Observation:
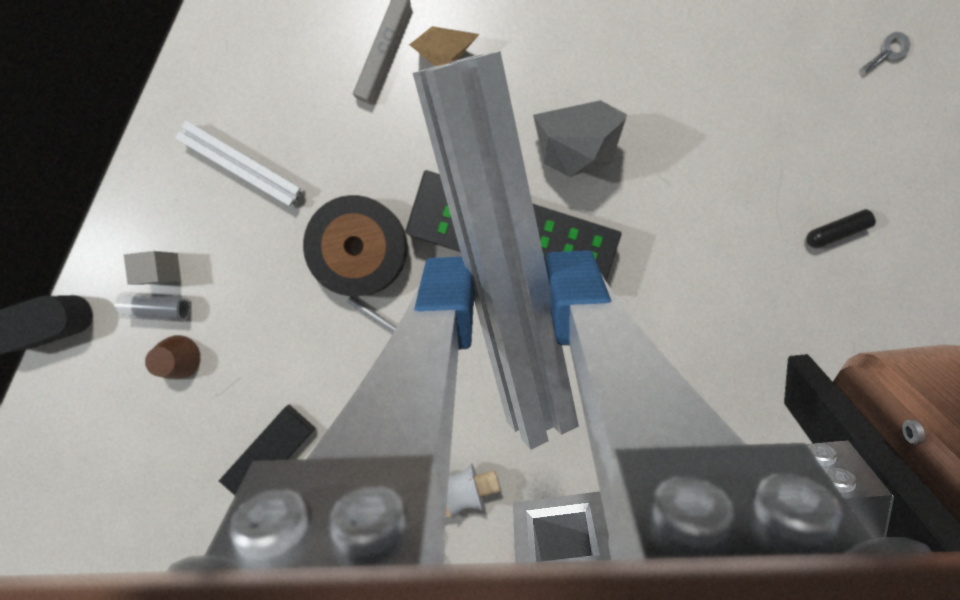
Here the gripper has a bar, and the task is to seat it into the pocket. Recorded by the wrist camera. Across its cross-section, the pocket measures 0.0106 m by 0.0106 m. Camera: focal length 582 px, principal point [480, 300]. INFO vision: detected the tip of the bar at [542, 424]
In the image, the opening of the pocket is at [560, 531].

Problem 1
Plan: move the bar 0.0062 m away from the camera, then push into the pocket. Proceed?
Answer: Not yet. That move goes the wrong way. Swing the bar's tail end 3 degrees right, pivoting on its tip. Twist it 24 degrees clockwise, as seen from its tail end. Move the bar 0.0062 m toward the camera. Then guide it straight in.
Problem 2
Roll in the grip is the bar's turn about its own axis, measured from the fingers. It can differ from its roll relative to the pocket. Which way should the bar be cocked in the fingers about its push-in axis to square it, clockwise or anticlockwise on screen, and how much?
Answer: clockwise, 24°
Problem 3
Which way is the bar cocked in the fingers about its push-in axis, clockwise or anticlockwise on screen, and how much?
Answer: anticlockwise, 24°
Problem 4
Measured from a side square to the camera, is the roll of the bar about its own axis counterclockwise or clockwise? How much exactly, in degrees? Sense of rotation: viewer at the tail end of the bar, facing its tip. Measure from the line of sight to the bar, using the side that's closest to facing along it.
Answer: counterclockwise, 20 degrees
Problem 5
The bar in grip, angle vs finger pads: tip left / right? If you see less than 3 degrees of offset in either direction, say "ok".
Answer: right
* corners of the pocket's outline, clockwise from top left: [531, 514], [584, 507], [592, 551], [535, 558]
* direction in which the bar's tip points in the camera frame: [0.24, 0.88, 0.41]
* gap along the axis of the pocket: 0.0210 m
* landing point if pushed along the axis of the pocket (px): [557, 507]
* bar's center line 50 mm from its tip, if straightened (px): [493, 158]
